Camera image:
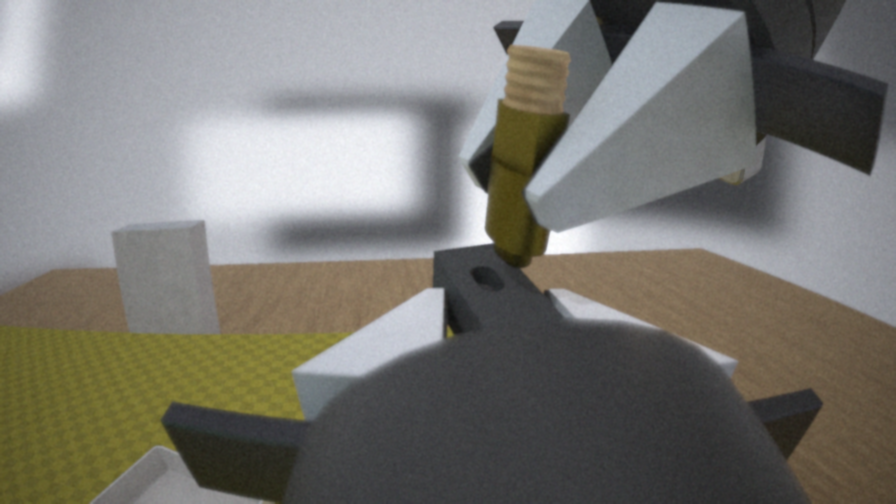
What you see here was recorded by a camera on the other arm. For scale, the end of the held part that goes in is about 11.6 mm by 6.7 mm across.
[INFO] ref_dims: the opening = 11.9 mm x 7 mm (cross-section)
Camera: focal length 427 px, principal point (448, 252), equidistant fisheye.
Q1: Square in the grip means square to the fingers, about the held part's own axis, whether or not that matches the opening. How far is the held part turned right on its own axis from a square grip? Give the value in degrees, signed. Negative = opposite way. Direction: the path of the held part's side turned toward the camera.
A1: -1
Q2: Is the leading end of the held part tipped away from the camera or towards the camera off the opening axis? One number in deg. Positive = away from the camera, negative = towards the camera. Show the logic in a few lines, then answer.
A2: If it were straight, the held part would be seen about 60° from end-on
It's seen about 58° from end-on
Its rear end leans 60 - 58 = 2° towards the camera, so its leading end points away from the camera
Final answer: 2
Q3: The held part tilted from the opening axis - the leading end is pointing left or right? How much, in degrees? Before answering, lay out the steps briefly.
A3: Leading end at (512, 256)
30 mm back along its center line: (528, 139)
If it were straight, that would be at (526, 137)
The difference has a component of 2.5 px right
At about 4.58 px/mm, that's 2.5 / 4.58 = 0.5 mm
Its rear end leans asin(0.5 / 30) = 1° that way, so its leading end points left
Final answer: Left, 1°
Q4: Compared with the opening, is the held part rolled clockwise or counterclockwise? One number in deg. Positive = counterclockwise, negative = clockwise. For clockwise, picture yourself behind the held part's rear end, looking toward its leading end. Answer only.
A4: 8
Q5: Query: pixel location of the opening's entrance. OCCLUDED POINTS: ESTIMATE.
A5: (487, 278)
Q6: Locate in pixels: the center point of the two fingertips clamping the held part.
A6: (502, 193)
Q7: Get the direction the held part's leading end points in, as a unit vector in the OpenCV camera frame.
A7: [-0.05, 0.85, 0.53]
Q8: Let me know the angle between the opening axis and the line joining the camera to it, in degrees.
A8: 57°
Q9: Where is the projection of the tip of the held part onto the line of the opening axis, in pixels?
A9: (489, 255)
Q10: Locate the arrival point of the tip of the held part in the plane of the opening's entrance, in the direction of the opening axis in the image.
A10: (508, 279)
